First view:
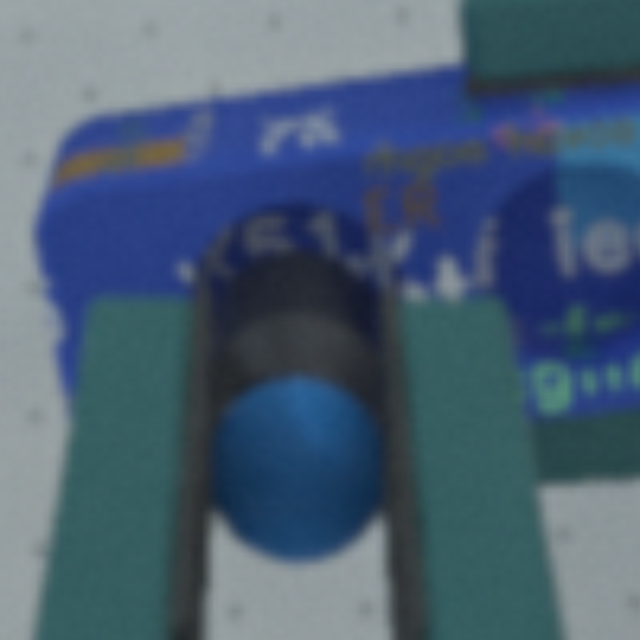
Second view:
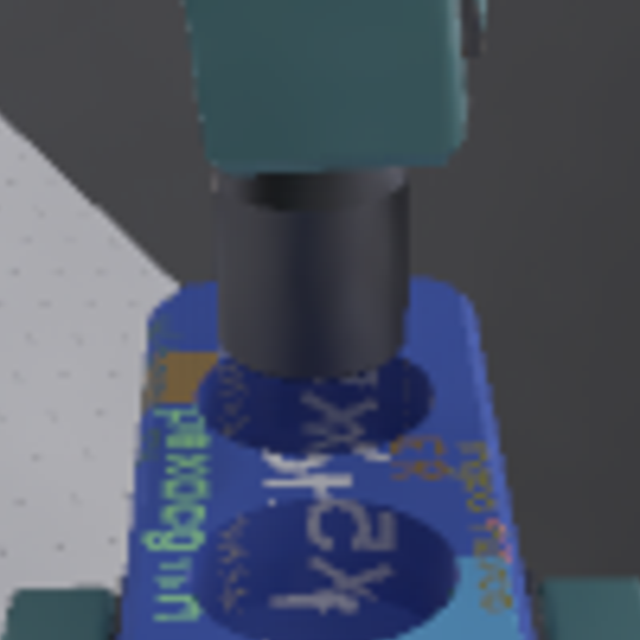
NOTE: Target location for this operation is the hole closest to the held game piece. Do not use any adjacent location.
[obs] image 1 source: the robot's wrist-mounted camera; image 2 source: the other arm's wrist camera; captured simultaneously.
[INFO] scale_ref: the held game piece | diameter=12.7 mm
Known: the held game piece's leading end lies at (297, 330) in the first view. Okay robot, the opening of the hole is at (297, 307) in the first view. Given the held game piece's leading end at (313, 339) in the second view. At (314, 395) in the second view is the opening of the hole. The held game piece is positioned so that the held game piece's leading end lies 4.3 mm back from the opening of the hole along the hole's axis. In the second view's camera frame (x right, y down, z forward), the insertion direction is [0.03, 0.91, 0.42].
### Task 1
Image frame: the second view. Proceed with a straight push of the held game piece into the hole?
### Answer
Yes. It's lined up and straight, so guide it straight in.
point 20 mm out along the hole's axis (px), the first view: (296, 425)
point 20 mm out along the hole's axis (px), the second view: (309, 121)
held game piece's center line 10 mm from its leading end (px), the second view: (310, 203)
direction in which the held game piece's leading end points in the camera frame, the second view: [0.03, 0.91, 0.42]
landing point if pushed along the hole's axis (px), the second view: (314, 395)
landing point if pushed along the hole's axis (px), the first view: (297, 307)
